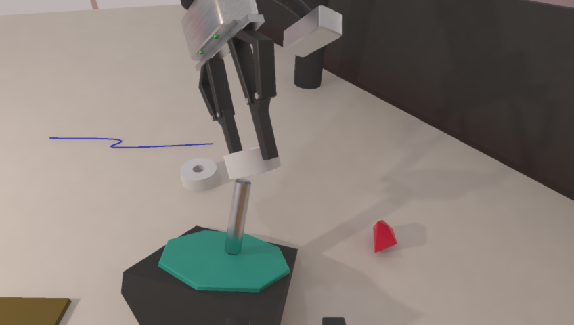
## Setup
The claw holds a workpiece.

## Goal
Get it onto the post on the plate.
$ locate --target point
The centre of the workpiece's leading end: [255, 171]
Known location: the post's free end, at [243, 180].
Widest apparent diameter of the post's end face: 13 px
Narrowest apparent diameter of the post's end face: 2 px
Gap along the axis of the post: 9.6 mm
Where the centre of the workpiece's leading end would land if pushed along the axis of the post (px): [254, 182]
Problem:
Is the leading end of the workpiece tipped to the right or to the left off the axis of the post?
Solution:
Right
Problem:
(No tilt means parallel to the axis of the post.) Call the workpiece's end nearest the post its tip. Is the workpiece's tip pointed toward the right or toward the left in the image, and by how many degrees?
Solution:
Toward the right, 23°
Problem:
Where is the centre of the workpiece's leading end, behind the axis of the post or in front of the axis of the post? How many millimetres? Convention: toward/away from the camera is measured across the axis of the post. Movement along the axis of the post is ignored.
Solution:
Hard to tell from this view: somewhere between 16.0 mm in front and 4.0 mm behind. A closer look or another angle would help.
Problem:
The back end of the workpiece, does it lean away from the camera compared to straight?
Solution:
Yes
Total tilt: 23 deg
